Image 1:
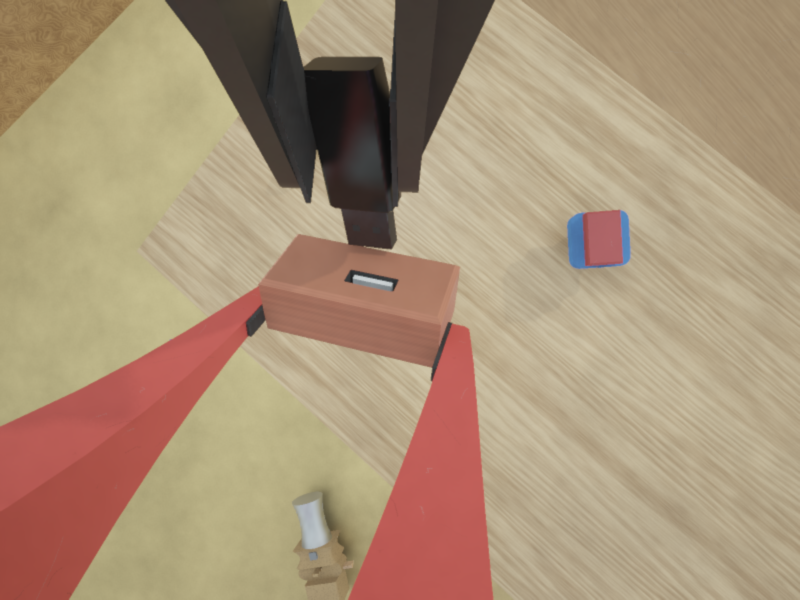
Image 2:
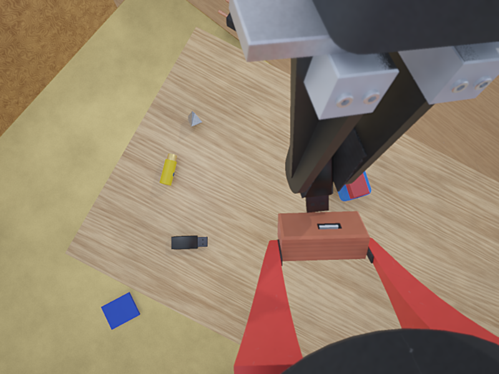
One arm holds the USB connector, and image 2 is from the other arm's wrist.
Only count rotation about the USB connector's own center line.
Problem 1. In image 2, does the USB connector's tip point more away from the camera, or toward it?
away
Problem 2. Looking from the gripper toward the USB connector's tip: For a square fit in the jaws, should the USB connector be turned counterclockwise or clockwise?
counterclockwise
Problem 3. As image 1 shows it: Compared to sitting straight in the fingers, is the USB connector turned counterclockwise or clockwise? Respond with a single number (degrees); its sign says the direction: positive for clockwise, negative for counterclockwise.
16
